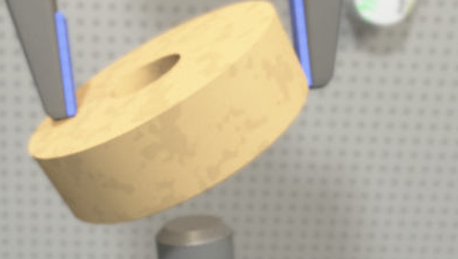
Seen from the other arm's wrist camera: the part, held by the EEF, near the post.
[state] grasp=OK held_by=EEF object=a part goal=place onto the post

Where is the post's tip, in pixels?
(192, 222)
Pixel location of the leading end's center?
(182, 141)
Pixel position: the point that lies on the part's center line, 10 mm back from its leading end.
(156, 95)
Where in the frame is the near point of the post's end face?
(193, 231)
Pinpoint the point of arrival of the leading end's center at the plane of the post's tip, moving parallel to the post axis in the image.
(190, 209)
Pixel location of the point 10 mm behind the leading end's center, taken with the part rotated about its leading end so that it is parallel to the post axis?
(177, 86)
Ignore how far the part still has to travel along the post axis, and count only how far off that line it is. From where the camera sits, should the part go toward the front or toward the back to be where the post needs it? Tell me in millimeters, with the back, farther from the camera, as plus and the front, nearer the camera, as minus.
-8.7 mm
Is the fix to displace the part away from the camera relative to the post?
No
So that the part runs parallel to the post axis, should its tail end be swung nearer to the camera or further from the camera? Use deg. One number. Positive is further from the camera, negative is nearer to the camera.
12
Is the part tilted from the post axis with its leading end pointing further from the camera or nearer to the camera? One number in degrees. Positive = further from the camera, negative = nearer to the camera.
12
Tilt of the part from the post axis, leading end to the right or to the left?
right
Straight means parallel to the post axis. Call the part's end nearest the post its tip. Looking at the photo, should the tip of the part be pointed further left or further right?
It should be pointed further left.
